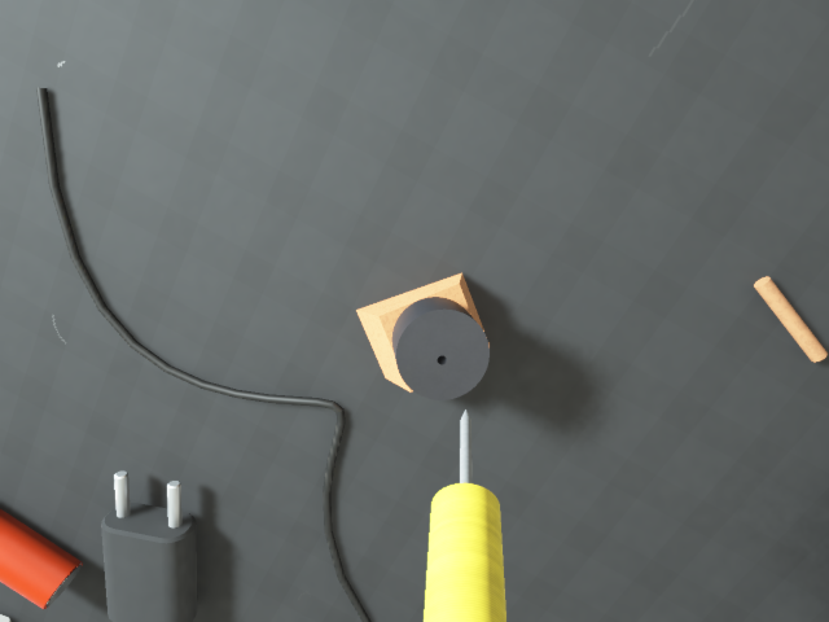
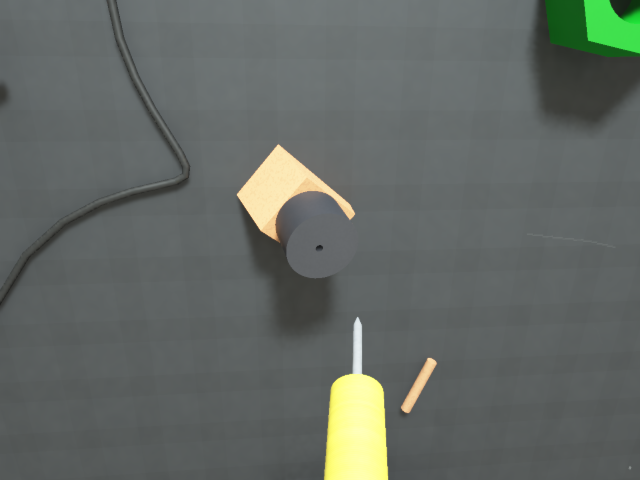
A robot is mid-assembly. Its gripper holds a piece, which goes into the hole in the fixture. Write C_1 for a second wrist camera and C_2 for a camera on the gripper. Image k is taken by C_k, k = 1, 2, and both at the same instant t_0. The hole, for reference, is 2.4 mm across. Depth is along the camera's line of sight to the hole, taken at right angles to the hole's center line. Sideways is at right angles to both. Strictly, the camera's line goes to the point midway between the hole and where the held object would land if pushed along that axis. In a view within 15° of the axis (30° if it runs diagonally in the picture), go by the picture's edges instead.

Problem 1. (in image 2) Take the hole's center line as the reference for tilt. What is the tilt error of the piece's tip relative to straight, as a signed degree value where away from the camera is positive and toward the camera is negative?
+10°
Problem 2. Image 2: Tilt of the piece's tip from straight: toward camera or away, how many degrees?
Away, 10°
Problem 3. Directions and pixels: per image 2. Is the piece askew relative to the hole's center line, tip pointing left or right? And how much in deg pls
Right, 19 degrees
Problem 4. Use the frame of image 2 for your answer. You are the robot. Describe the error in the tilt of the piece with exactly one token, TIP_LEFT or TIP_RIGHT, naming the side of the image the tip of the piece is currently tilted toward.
TIP_RIGHT
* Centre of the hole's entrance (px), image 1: (441,360)
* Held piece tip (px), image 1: (466,410)
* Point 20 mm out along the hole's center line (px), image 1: (455,387)
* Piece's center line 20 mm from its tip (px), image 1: (465,489)
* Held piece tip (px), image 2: (357,317)
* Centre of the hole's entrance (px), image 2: (319,248)
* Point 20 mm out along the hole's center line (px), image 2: (339,286)
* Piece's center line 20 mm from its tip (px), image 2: (356,378)
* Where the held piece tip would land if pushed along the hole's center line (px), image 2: (319,248)
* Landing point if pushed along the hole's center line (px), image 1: (441,359)
